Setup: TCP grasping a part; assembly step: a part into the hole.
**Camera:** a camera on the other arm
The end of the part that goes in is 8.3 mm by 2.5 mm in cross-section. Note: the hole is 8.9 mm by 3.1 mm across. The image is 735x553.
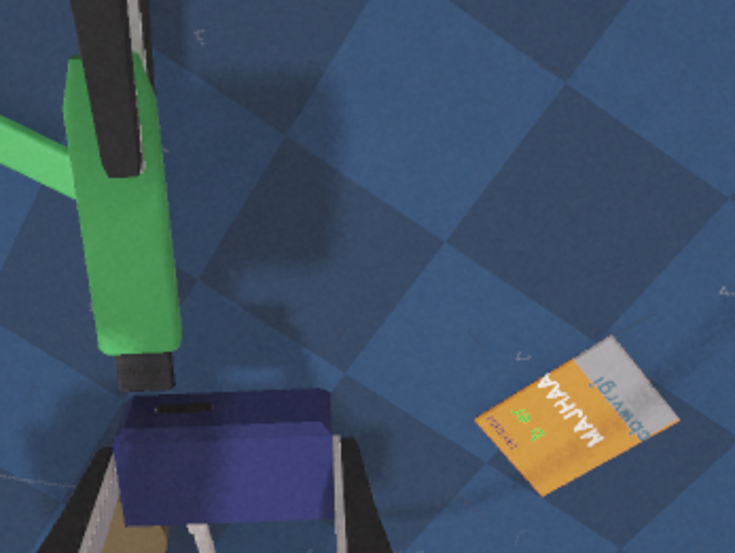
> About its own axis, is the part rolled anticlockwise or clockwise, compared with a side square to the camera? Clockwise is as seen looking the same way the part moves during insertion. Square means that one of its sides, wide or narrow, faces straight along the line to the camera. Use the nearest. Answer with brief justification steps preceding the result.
Across its tip, its midline runs from (119, 389) to (175, 386)
Square to the camera, that would run from (119, 391) to (175, 384)
So it's rolled about 10° clockwise
=> Clockwise
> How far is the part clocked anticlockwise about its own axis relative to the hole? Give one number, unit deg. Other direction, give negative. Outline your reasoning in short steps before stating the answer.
Across its tip, its midline runs from (119, 389) to (175, 386)
Matched to the hole, that would run from (119, 389) to (175, 387)
So it's rolled about 1° anticlockwise
=> 1
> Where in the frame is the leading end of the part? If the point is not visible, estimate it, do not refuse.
(147, 388)
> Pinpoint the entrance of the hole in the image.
(184, 408)
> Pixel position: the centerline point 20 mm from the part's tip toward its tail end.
(130, 259)
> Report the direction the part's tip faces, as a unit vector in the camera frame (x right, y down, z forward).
[0.04, 0.89, 0.45]
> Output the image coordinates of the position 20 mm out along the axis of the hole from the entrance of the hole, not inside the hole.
(170, 283)
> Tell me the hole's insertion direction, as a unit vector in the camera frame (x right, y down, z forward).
[0.04, 0.89, 0.45]
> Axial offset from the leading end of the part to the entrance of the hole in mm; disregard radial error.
4.2 mm
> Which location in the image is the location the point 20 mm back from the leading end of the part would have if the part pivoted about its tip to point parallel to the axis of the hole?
(130, 259)
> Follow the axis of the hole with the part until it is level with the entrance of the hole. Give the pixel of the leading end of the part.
(150, 413)
